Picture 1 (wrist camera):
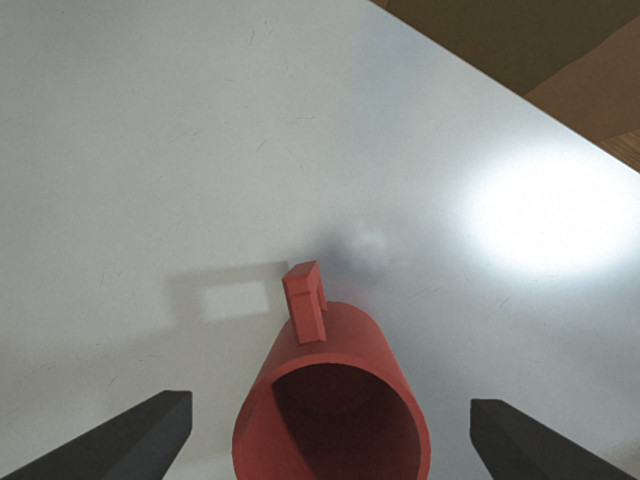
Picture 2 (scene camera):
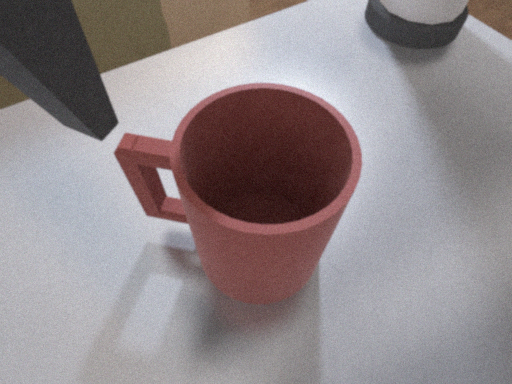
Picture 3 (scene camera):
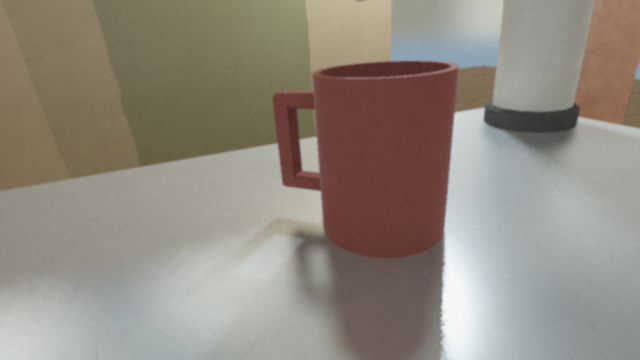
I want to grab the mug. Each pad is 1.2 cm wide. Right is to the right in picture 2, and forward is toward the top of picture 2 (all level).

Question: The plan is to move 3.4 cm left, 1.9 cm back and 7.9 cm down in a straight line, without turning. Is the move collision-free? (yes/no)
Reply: yes
